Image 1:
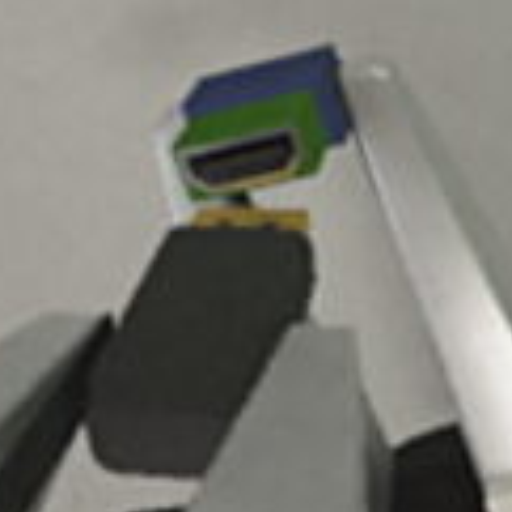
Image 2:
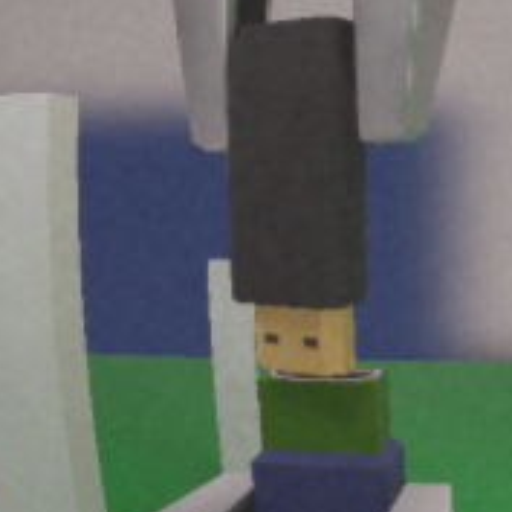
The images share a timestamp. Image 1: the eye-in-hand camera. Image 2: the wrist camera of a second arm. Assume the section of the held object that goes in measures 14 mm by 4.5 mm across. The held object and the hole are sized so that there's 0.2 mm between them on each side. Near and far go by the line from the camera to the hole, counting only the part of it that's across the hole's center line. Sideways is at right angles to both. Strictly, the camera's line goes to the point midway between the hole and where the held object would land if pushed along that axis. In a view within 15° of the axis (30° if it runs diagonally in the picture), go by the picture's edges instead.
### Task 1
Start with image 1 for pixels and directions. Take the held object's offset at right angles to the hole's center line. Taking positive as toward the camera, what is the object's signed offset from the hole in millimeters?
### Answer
-6 mm
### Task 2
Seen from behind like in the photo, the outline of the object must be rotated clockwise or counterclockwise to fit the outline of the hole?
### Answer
counterclockwise
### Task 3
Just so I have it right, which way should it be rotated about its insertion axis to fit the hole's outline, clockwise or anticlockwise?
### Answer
Anticlockwise
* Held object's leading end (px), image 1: (255, 223)
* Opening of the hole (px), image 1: (242, 162)
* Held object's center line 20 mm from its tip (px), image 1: (220, 308)
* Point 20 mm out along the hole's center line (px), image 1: (203, 238)
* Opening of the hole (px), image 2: (322, 374)
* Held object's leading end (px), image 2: (302, 369)
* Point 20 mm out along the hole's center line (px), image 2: (316, 231)
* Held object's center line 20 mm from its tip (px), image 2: (296, 216)
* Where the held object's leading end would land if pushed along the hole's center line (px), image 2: (303, 387)
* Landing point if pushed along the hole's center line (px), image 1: (259, 213)
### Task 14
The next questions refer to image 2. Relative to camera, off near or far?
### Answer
Near
